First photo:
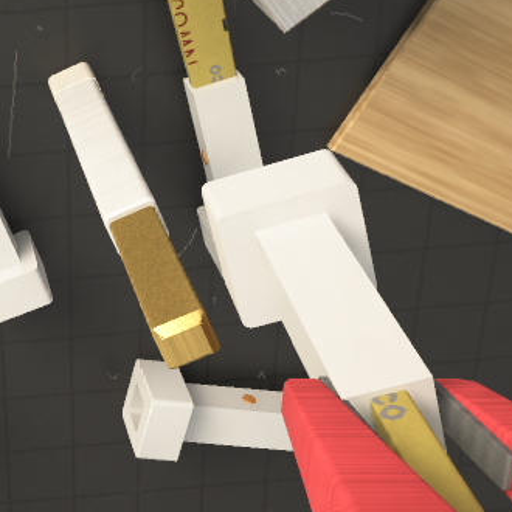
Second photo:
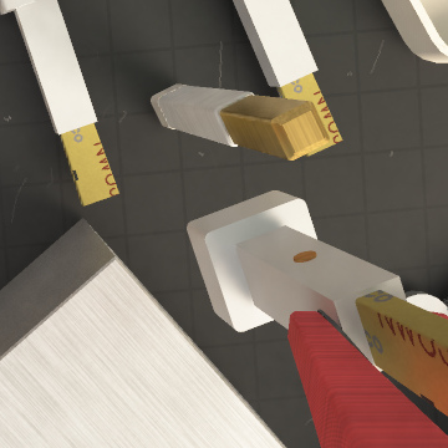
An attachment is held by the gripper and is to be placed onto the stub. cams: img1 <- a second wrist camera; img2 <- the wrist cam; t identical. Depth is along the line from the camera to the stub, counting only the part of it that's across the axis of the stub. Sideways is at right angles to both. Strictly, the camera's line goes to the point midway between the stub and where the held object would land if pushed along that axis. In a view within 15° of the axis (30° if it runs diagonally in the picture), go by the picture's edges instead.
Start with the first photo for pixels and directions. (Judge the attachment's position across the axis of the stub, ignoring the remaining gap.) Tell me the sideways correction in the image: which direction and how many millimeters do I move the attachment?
Left, 22 mm
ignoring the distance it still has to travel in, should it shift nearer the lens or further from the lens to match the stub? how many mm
further from the lens, 15 mm
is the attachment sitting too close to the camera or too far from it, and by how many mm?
too close to the camera, 15 mm
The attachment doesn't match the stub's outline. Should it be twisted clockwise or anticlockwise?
anticlockwise
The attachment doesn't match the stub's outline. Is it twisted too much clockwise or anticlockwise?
clockwise
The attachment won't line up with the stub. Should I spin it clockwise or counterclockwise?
Spin it 7° counterclockwise.
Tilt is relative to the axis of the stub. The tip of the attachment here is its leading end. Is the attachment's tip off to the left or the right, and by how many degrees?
The right, 3°
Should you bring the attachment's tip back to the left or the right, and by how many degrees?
The left, 3°
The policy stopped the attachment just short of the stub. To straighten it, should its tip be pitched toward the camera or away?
Its tip should be pitched toward the camera.
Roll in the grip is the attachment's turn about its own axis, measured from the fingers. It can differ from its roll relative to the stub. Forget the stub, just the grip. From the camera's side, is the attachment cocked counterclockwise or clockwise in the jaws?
counterclockwise
